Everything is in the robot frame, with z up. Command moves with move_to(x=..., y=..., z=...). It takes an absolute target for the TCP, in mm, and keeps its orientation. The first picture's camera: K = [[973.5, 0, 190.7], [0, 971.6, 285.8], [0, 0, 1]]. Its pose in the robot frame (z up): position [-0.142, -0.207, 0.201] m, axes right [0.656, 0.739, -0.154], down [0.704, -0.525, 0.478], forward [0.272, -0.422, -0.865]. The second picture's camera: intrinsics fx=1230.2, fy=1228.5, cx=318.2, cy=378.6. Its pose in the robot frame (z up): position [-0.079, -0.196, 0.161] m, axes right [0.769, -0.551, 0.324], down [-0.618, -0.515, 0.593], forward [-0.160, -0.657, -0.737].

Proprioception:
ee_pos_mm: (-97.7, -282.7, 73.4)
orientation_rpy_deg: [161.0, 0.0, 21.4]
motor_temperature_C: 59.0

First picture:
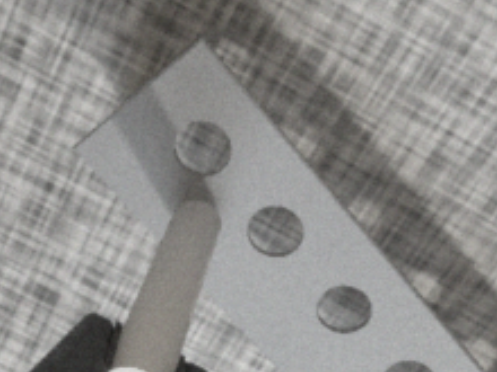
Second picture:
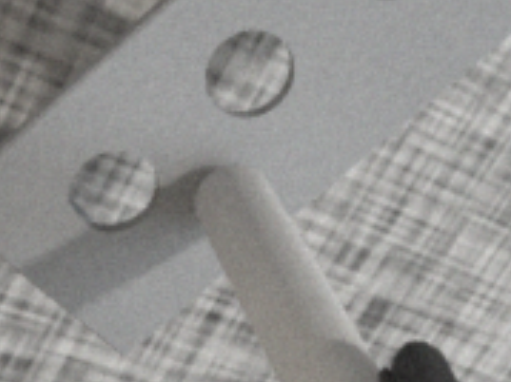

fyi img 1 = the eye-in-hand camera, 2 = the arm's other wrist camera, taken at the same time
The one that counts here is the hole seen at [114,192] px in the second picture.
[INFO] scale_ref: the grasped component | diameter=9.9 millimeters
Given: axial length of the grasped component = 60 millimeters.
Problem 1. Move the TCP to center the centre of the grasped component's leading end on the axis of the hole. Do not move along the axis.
move_to(x=-108.0, y=-272.7, z=73.4)

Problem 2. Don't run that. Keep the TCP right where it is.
move_to(x=-97.7, y=-282.7, z=73.4)
